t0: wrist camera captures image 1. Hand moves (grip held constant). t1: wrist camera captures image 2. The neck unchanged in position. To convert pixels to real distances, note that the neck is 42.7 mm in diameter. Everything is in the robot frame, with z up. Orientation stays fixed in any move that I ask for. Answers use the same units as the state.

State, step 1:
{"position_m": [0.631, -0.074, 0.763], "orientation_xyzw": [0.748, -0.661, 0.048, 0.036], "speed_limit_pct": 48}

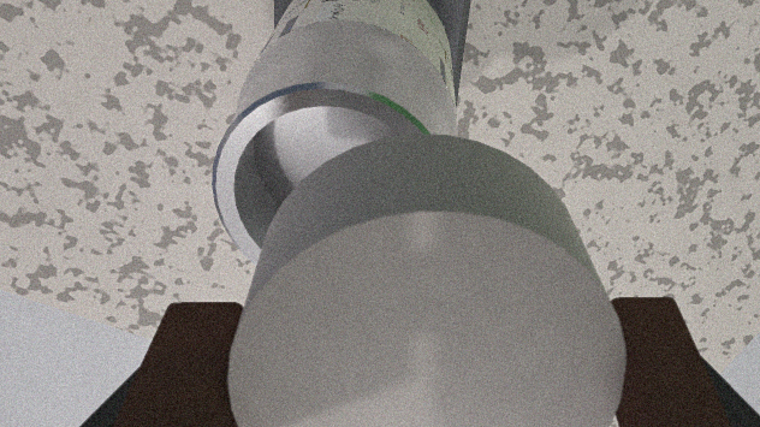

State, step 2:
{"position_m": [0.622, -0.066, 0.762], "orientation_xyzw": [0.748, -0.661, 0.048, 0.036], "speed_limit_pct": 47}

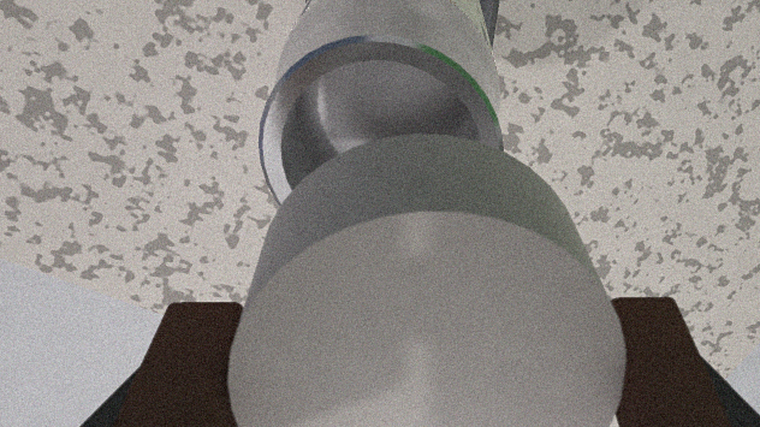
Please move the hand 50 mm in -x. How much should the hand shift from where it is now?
[-0.050, 0.000, 0.000]
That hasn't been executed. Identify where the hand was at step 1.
[0.631, -0.074, 0.763]
